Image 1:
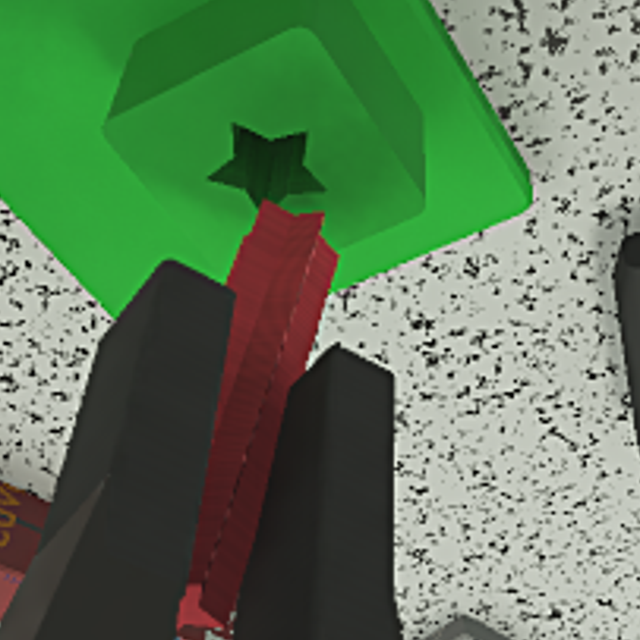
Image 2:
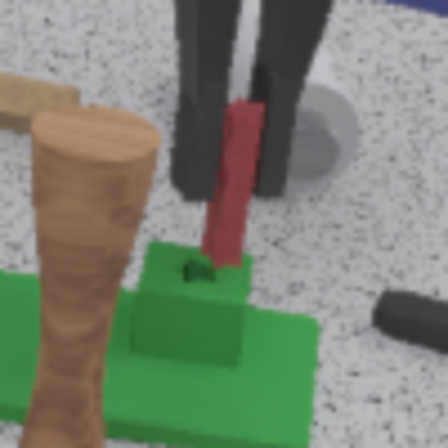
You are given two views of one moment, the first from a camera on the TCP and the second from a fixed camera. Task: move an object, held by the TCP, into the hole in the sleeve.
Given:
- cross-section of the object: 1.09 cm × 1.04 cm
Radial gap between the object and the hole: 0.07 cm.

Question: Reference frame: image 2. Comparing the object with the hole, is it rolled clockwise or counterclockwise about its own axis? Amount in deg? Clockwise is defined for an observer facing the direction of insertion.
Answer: 0°
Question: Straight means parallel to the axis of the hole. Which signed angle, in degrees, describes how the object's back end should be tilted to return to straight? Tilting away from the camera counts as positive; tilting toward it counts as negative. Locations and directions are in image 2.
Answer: +11°
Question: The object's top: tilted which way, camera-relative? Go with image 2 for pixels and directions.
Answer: Toward the camera.
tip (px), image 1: (292, 235)
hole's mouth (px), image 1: (268, 169)
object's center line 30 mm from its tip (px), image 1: (214, 457)
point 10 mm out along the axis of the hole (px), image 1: (259, 224)
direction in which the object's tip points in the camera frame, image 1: [0.17, -0.68, 0.72]
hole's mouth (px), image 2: (196, 271)
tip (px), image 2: (223, 256)
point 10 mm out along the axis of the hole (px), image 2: (201, 235)
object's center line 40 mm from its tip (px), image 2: (241, 126)
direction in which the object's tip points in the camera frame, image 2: [-0.11, 0.81, 0.57]
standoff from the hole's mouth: 5.2 mm
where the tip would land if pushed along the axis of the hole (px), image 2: (220, 275)
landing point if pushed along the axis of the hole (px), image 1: (295, 207)
